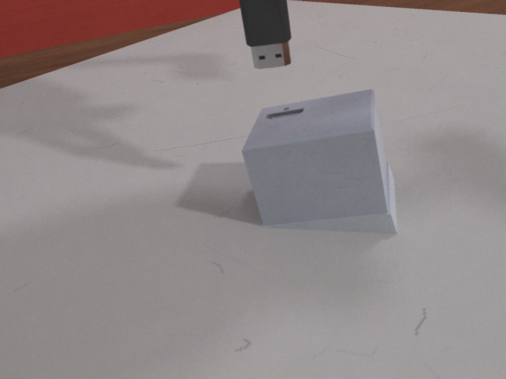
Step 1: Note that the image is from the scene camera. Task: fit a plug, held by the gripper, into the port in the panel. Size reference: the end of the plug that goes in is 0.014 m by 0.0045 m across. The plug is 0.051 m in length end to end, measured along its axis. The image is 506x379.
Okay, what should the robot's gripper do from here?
Tilt the plug's back end 5.3° left, pivoting on its tip. Roll it 2.9° clockwise, as seen from its back end. Shift the plug 0.8 mm farther from the camera. Then push it straight in.
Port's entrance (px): [284, 114]
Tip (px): [272, 66]
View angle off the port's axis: 69.7°
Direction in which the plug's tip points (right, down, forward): [0.16, 0.86, 0.49]
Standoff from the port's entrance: 20.1 mm
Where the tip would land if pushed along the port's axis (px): [284, 115]
